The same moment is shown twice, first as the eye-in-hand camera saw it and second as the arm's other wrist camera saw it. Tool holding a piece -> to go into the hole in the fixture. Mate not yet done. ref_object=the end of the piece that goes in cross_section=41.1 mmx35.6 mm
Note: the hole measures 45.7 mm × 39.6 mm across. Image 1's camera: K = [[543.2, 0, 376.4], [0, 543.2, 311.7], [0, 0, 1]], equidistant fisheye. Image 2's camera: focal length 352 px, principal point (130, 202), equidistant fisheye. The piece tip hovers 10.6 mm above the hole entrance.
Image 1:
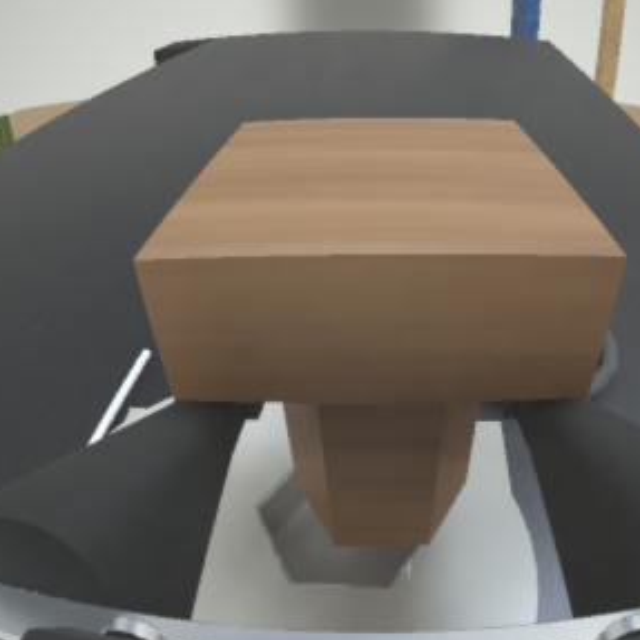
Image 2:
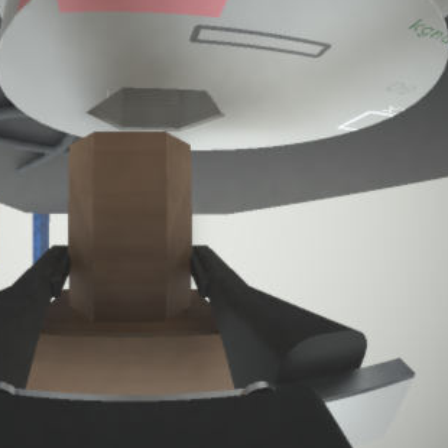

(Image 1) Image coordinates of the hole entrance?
(345, 513)

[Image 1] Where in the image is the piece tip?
(381, 483)

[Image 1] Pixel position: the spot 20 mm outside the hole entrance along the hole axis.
(340, 467)

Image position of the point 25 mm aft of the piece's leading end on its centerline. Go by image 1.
(381, 411)

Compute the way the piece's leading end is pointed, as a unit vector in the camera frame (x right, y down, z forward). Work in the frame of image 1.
[0.01, 0.82, 0.57]

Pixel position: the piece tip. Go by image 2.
(130, 144)

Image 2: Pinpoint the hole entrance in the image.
(157, 113)

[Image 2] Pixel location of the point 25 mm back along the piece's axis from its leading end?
(130, 219)

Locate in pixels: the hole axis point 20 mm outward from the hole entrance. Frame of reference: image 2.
(158, 171)

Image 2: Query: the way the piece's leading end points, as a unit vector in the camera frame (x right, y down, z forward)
[0.00, -1.00, 0.05]

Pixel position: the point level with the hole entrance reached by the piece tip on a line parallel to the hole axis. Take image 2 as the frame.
(130, 114)

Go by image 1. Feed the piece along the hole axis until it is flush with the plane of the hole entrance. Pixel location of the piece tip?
(381, 506)

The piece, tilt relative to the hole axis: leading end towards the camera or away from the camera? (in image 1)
towards

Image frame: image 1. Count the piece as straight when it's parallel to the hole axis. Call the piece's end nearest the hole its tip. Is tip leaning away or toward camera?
toward

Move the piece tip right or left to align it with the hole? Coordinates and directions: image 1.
left

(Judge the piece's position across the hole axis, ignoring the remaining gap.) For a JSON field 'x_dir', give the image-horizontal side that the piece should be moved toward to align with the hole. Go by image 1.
left

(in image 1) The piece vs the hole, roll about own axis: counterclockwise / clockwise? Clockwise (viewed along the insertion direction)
counterclockwise
